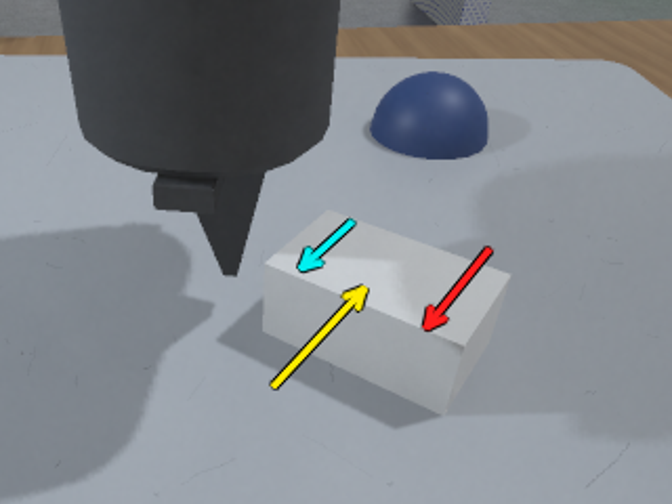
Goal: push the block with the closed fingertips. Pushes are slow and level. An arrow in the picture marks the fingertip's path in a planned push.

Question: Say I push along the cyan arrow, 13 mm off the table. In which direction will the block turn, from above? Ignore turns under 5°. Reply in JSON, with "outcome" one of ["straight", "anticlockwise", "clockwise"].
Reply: {"outcome": "anticlockwise"}
